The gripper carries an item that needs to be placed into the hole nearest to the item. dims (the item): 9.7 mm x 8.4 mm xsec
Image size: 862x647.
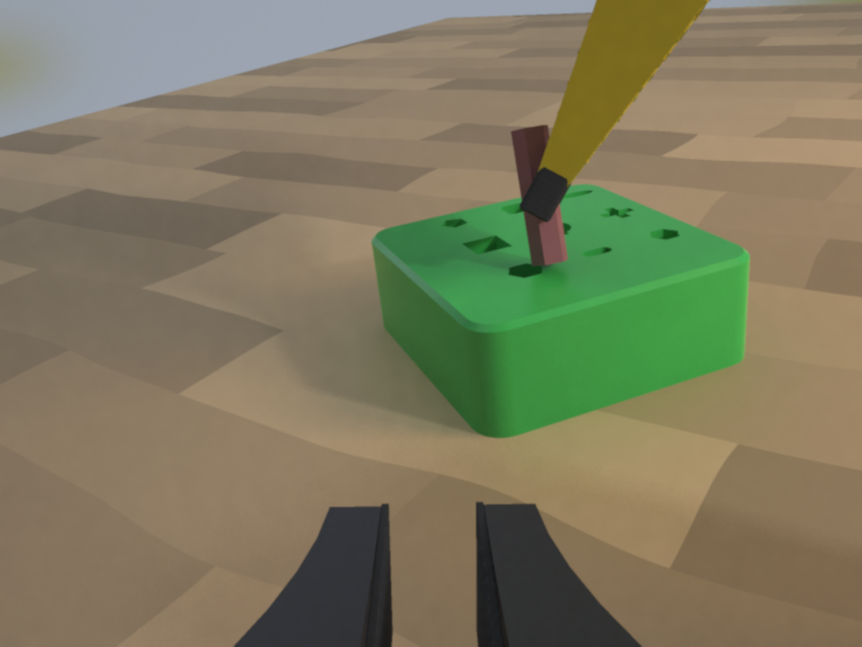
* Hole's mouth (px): (525, 270)
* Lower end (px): (550, 262)
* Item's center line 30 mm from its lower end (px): (532, 145)
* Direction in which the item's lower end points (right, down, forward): [0.17, 0.98, 0.14]
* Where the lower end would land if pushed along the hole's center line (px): (550, 270)
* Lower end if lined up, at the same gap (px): (524, 262)
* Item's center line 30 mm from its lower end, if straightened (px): (544, 147)
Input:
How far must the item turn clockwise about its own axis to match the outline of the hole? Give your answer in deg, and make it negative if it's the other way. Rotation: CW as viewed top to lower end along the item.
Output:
-12
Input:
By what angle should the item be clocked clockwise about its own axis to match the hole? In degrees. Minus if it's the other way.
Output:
-12
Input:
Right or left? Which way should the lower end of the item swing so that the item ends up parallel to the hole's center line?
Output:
Left
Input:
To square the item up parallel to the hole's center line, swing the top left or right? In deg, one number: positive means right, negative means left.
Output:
5
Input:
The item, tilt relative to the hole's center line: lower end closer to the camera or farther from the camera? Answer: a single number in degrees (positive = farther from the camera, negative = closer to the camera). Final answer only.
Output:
-16
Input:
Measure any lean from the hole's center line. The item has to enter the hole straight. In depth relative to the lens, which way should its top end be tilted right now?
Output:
Toward the lens
